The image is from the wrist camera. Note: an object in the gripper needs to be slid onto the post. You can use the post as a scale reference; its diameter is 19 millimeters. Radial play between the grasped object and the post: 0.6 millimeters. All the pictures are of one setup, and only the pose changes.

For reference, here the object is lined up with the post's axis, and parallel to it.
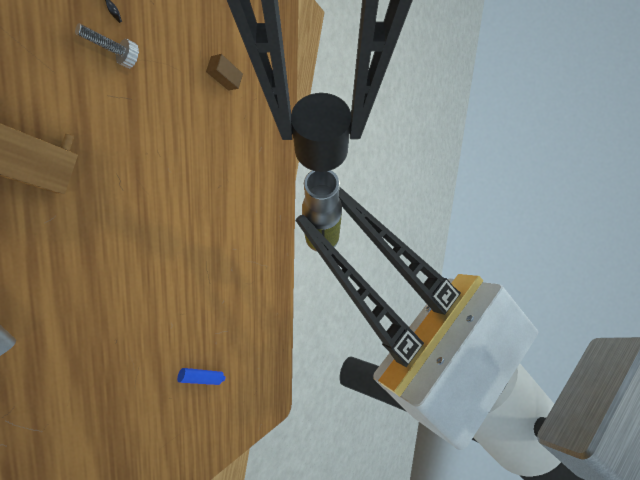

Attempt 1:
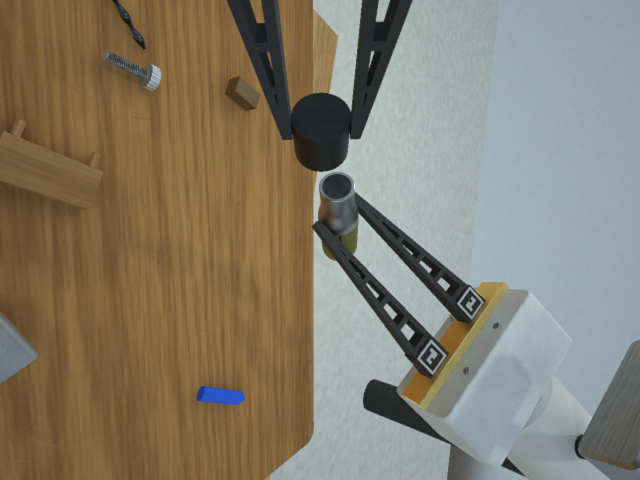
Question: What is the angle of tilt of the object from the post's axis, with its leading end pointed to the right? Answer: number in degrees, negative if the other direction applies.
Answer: -3

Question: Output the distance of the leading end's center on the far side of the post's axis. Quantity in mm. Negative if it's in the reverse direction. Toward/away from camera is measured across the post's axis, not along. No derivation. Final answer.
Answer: 0.0
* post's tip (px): (336, 186)
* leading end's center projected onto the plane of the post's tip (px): (325, 187)
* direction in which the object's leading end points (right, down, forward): [0.01, 0.37, 0.93]

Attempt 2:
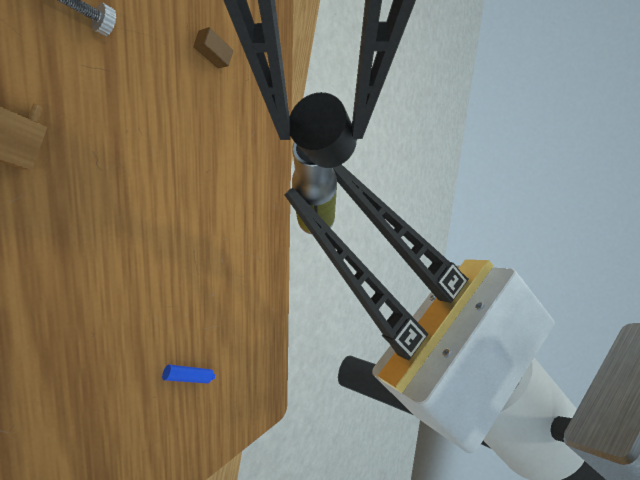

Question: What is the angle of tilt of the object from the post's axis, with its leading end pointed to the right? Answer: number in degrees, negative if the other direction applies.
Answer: 16

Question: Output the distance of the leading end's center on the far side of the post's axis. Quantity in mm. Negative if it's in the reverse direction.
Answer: -0.3
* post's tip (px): (312, 148)
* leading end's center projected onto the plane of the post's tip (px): (330, 148)
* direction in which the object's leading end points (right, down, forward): [0.28, 0.14, 0.95]

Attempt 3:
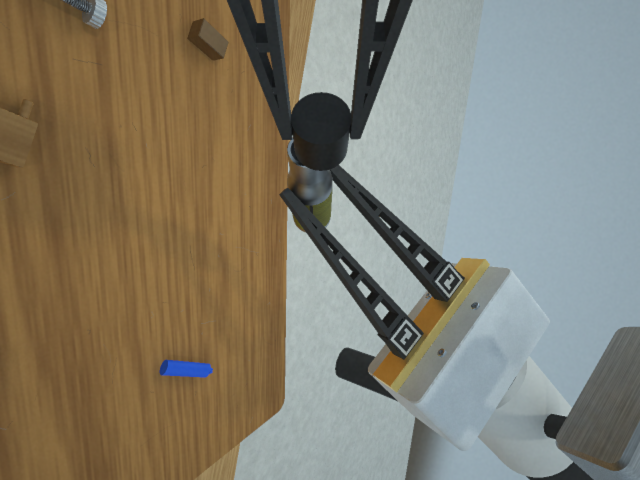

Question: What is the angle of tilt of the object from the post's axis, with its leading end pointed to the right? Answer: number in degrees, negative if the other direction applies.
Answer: 0

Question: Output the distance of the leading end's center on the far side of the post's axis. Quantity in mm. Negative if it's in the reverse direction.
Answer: -0.3
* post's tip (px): (307, 148)
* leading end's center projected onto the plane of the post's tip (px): (320, 149)
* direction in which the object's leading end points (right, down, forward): [0.00, 0.29, 0.96]

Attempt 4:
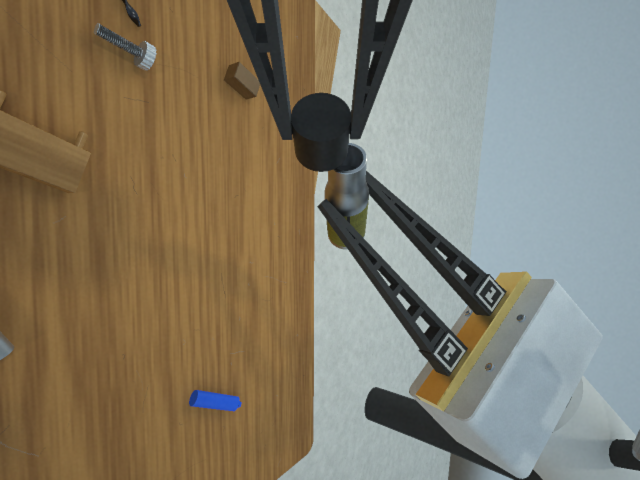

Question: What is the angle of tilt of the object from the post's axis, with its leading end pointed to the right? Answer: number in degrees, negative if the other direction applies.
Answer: -3

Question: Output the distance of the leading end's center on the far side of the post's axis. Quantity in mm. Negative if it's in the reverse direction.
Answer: -2.0
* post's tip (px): (346, 157)
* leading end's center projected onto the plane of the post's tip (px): (322, 162)
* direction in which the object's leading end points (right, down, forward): [0.01, 0.37, 0.93]
